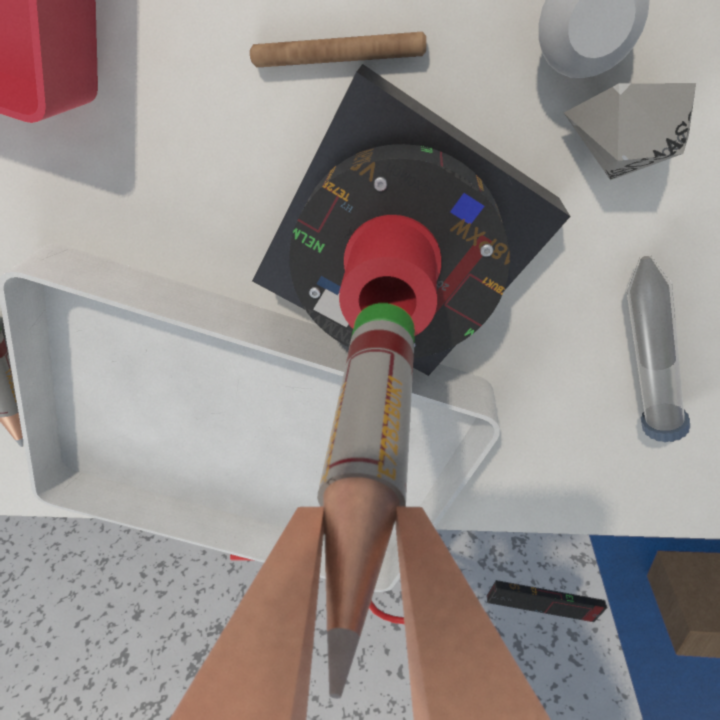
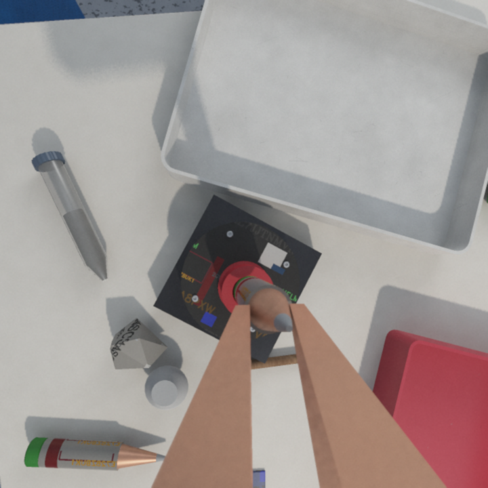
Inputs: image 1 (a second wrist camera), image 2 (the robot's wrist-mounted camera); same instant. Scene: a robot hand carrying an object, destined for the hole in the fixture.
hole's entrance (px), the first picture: (387, 302)
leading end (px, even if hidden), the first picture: (384, 327)
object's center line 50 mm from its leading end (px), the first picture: (368, 449)
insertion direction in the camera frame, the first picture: [0.11, -0.60, 0.79]
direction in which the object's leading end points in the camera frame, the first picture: [0.11, -0.61, 0.78]
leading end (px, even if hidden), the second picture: (250, 292)
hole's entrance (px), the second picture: (248, 292)
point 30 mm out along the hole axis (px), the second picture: (253, 299)
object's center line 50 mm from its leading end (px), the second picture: (262, 304)
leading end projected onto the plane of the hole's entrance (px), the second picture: (248, 289)
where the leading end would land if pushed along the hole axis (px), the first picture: (387, 305)
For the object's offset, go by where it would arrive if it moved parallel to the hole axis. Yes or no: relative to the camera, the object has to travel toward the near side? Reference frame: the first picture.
Yes
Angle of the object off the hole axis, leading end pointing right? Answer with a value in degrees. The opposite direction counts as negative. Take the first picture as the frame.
0
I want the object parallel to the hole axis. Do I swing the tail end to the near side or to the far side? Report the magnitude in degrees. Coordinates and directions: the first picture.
near side, 1 deg
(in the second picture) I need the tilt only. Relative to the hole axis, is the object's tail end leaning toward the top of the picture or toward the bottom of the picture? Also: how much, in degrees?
up, 1 deg
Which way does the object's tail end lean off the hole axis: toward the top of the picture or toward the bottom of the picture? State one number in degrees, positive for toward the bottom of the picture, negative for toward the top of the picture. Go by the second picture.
-1
